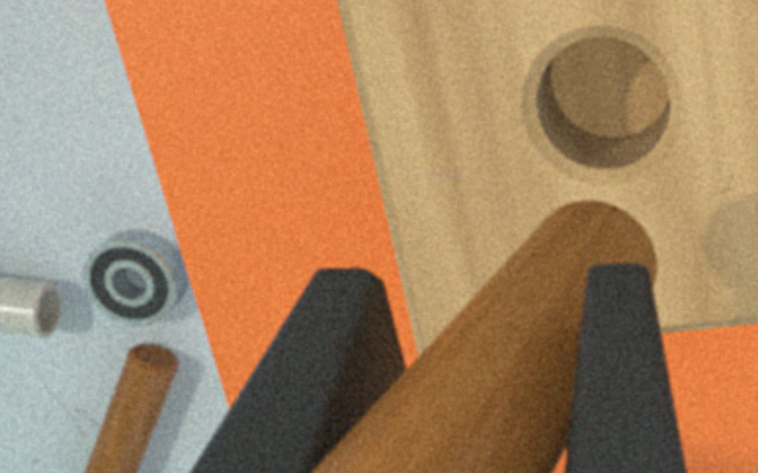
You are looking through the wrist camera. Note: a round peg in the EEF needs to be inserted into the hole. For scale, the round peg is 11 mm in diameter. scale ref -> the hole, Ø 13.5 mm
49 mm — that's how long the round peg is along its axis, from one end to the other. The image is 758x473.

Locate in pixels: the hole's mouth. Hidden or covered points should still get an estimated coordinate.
(602, 107)
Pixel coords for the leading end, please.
(596, 258)
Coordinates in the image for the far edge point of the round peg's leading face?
(583, 304)
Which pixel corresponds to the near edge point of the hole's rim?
(619, 41)
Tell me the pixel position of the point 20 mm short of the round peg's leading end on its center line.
(529, 353)
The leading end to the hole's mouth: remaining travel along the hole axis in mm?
Unclear from nearly end-on: about 20 to 33 mm. A look from the side would settle it.
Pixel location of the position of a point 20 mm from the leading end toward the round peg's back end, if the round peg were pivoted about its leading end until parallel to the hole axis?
(573, 358)
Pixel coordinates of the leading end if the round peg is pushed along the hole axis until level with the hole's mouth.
(614, 182)
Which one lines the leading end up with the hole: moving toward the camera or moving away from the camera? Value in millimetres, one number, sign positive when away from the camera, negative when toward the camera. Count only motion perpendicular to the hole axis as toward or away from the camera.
-7.1
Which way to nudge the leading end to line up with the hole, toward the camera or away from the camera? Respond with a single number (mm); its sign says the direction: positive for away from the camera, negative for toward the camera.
-7.1
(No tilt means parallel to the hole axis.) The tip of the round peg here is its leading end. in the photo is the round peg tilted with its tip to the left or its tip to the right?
right
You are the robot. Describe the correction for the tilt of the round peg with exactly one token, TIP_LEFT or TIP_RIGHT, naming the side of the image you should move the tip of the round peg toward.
TIP_LEFT
